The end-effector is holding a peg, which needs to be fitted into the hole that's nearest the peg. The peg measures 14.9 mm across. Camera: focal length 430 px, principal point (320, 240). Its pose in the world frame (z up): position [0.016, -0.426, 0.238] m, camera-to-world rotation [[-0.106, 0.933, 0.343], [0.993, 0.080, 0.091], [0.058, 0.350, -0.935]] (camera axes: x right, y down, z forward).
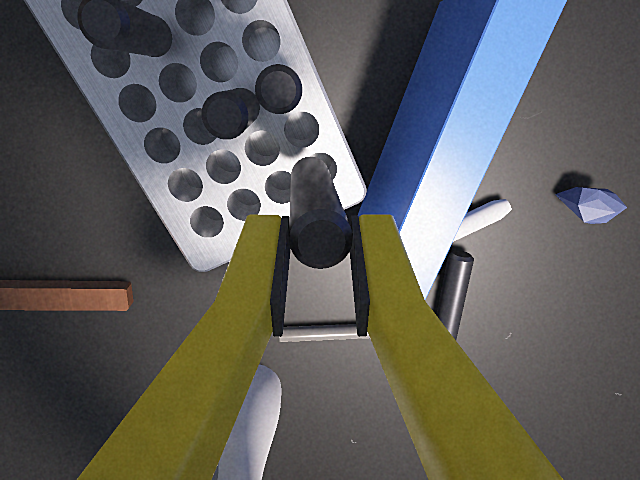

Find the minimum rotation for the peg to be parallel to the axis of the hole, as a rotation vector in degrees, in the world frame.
[0, 0, 0]
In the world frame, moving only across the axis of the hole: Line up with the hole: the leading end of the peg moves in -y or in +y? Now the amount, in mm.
+y, 5.7 mm
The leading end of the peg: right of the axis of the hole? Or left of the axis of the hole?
left
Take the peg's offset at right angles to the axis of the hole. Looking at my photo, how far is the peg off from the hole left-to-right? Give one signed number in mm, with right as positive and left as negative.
-5.4 mm
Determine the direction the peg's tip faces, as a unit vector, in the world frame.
[0.00, 0.00, -1.00]
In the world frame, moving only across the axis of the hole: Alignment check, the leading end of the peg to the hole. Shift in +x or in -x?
+x
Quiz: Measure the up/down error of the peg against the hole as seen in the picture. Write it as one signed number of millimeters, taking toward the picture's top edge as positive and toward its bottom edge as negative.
+2.8 mm
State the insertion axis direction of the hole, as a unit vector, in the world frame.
[0.00, 0.00, -1.00]
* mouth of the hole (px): (320, 169)
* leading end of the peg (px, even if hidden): (310, 174)
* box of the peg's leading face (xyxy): [296, 160, 323, 188]
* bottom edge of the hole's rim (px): (320, 186)
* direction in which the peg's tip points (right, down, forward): [-0.06, -0.35, 0.93]
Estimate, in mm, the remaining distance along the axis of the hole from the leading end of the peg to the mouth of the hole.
Can't tell exactly when looking along the axis: roughly 12 to 33 mm. A look from the side would help.
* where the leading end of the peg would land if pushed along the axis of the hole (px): (308, 163)
